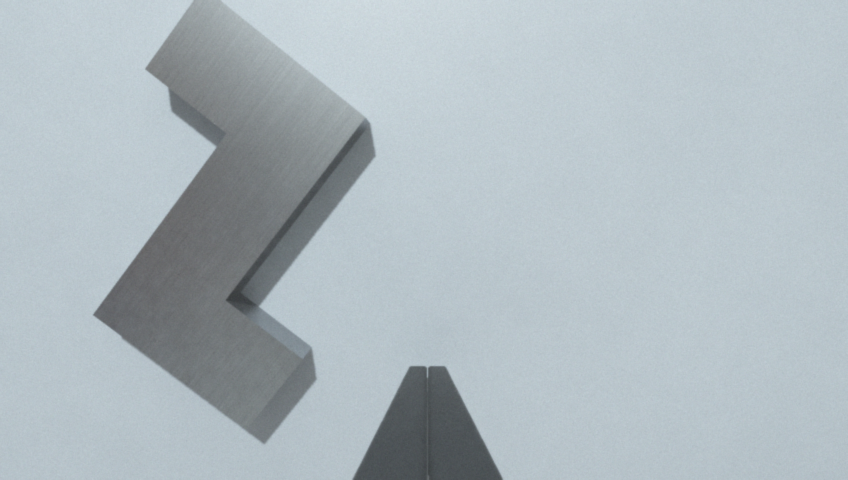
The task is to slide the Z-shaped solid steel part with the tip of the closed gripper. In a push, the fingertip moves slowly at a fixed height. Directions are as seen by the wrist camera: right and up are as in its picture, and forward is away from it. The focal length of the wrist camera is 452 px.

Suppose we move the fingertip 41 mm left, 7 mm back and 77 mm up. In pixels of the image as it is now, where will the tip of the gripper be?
(286, 115)

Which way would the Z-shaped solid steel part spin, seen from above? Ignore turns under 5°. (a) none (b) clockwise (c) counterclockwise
c

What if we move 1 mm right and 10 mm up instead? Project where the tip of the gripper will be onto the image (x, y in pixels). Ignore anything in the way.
(430, 339)

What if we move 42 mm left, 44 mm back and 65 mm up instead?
(229, 123)
